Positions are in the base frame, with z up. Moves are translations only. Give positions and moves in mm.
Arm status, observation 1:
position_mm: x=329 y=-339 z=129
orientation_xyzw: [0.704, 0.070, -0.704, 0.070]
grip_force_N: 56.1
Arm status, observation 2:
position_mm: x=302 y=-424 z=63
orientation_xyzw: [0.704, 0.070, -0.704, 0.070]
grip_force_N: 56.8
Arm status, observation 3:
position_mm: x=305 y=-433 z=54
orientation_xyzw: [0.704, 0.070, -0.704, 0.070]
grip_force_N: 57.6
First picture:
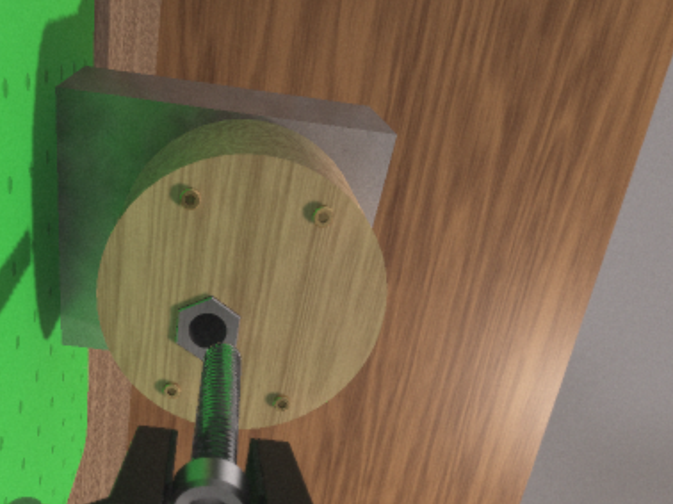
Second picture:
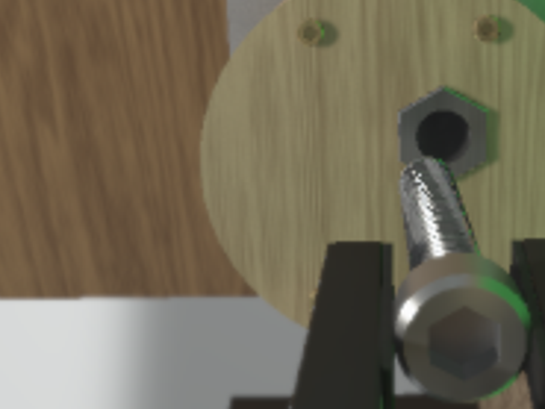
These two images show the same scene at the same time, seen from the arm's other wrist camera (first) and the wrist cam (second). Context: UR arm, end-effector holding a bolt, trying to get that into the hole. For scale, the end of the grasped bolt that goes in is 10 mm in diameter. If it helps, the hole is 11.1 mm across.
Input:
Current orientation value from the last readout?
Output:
[0.704, 0.070, -0.704, 0.070]
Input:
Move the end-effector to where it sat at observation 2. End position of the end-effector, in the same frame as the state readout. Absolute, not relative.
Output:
x=302 y=-424 z=63
